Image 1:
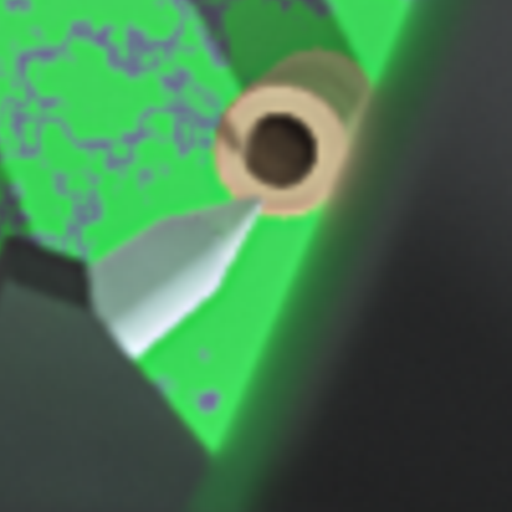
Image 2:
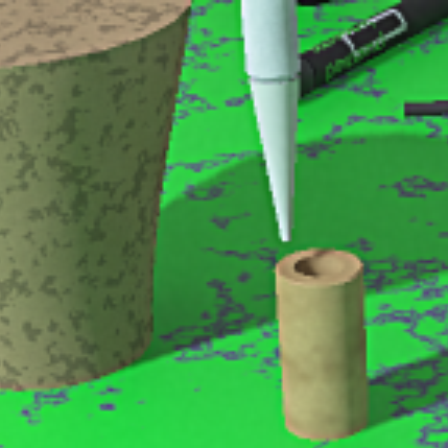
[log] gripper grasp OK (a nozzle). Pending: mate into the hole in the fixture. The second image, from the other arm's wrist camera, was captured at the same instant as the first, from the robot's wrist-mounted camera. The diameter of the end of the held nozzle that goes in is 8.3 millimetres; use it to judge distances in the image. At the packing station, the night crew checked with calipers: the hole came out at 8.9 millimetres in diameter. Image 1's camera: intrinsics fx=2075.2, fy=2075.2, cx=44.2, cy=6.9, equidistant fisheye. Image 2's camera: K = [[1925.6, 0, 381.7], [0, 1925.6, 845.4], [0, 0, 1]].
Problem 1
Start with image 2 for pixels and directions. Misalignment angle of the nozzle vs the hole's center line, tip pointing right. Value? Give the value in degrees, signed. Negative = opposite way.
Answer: 1

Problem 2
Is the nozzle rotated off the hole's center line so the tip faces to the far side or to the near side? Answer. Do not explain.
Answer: near side

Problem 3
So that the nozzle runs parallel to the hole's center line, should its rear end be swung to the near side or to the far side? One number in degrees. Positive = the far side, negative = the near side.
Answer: -5

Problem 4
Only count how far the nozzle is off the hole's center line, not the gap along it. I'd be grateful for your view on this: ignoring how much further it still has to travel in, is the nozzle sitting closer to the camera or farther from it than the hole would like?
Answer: farther

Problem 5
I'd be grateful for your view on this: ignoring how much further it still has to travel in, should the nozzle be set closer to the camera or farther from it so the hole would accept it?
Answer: closer
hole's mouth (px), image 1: (279,150)
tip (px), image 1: (255,202)
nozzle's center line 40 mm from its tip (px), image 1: (141,288)
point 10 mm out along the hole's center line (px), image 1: (264,166)
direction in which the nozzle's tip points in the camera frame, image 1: [0.36, -0.11, 0.93]
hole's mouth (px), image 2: (319,265)
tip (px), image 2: (286,239)
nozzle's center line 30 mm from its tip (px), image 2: (272,55)
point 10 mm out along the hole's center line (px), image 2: (316,209)
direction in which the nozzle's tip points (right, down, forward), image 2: [0.05, 0.82, 0.57]
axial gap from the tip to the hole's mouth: 4 mm
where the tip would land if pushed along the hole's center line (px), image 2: (288,264)
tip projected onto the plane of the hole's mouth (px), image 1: (262,194)
